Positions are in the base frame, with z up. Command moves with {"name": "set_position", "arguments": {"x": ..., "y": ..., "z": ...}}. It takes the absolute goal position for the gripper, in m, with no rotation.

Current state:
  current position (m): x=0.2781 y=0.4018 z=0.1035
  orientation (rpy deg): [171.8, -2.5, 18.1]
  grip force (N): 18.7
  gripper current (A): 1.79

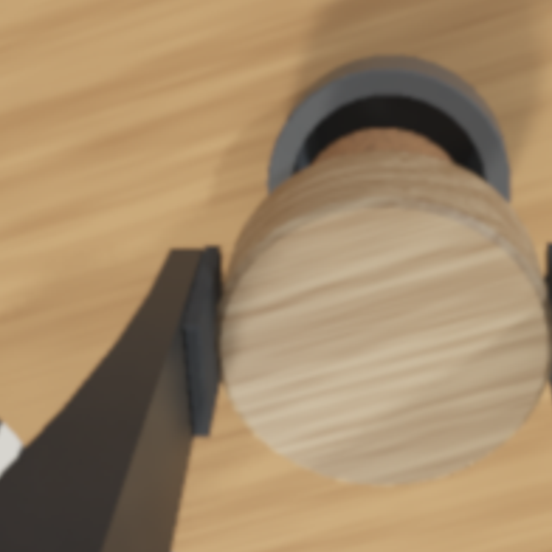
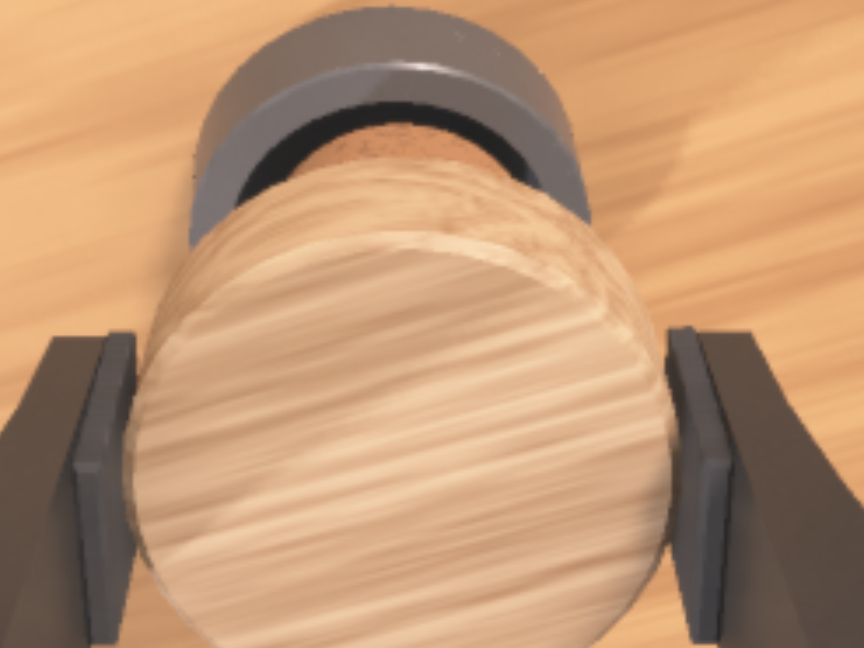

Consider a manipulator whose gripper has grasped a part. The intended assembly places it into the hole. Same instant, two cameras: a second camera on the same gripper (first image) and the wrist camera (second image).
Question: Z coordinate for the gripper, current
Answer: 0.1035
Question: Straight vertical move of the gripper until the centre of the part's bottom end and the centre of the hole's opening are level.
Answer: {"name": "set_position", "arguments": {"x": 0.2781, "y": 0.4018, "z": 0.1000}}
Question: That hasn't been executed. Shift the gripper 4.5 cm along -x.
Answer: {"name": "set_position", "arguments": {"x": 0.2331, "y": 0.4018, "z": 0.1035}}
